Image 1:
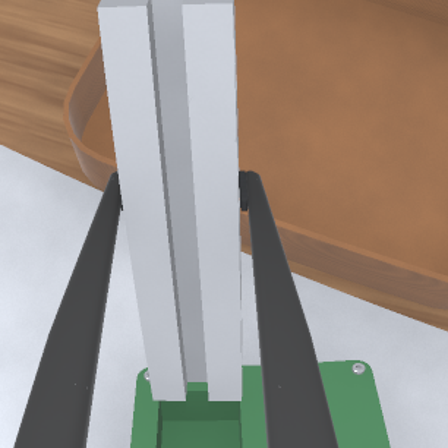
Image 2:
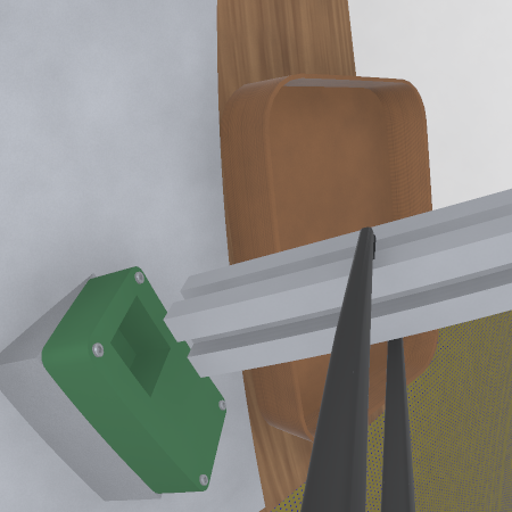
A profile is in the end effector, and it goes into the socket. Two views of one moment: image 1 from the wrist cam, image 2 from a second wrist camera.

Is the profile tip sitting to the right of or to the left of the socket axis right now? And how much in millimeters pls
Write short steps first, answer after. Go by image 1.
Tip at (199, 367), socket at (199, 421)
Gap along the axis ≈ 23.4 mm
Pushed straight in, it lands at (200, 407)
Its miss has a component of 2.2 px to the right
Scale that way ≈ 2.7 px/mm
Offset = 2.2 / 2.7 = 0.8 mm
=> 0.8 mm right
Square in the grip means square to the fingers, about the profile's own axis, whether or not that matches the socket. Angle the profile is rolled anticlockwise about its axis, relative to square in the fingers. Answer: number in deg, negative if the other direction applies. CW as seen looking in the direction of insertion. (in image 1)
-3
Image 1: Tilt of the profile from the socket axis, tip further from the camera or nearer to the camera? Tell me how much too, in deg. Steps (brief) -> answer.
Tip at (199, 367)
50 mm back along its center line: (191, 266)
If it were straight, that would be at (195, 262)
The difference has a component of 3.8 px nearer to the camera
At about 2.09 px/mm, that's 3.8 / 2.09 = 1.8 mm
Its tail end leans asin(1.8 / 50) = 2° that way, so its tip points further from the camera
=> 2° further
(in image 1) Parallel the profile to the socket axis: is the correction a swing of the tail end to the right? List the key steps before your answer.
Tip at (199, 367)
50 mm back along its center line: (191, 266)
If it were straight, that would be at (195, 262)
The difference has a component of 4.6 px to the left
At about 3.27 px/mm, that's 4.6 / 3.27 = 1.4 mm
Its tail end leans asin(1.4 / 50) = 2° that way, so its tip points to the right
=> yes
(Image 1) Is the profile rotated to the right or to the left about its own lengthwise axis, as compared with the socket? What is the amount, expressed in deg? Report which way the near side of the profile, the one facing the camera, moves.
3° left
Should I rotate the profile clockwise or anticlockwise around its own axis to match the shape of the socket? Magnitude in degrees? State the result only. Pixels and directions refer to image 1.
3° anticlockwise
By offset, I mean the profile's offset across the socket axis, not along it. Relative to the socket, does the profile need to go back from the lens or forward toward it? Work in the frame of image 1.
Forward toward the lens, 7.1 mm.
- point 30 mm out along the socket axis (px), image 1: (197, 370)
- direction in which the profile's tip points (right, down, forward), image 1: [0.05, 0.89, 0.46]
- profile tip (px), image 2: (194, 326)
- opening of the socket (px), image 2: (142, 345)
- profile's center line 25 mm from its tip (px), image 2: (246, 314)
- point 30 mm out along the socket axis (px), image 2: (202, 333)
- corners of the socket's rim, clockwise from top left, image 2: (136, 295), (170, 348), (150, 397), (110, 342)
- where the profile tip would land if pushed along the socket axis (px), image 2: (148, 335)
